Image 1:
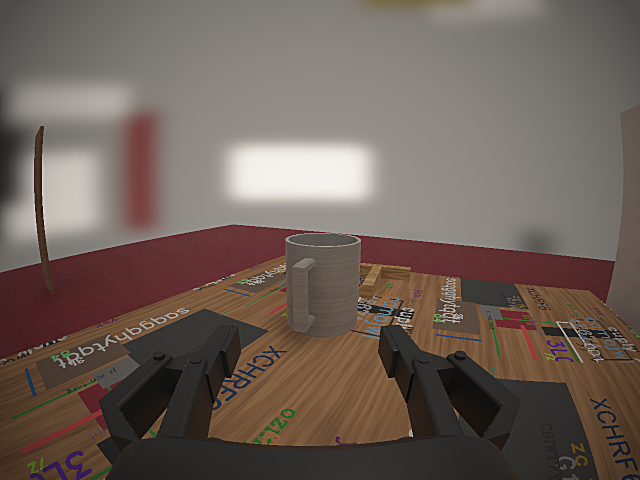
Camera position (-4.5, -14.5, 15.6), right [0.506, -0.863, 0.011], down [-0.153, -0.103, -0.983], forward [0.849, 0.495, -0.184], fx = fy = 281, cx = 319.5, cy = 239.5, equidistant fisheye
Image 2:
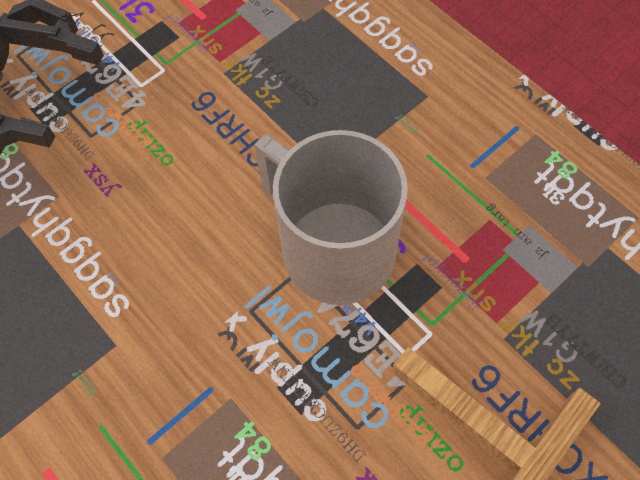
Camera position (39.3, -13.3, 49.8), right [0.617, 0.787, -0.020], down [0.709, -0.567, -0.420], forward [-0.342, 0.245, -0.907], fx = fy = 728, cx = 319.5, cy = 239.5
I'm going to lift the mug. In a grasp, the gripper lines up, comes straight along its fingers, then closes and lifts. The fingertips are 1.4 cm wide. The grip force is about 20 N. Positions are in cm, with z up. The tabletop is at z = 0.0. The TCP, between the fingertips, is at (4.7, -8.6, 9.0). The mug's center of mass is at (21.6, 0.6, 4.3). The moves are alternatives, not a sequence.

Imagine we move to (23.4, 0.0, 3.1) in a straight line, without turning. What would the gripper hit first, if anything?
The mug

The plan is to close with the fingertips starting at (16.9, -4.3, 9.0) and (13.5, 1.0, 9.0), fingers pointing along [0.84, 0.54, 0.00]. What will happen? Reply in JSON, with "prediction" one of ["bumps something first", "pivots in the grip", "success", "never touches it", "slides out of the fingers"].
{"prediction": "never touches it"}

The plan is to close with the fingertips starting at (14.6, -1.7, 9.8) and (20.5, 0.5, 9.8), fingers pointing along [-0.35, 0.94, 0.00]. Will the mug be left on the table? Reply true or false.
true

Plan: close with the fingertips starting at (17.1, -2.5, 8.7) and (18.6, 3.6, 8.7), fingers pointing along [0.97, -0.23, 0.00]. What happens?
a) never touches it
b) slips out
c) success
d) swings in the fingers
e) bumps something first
c
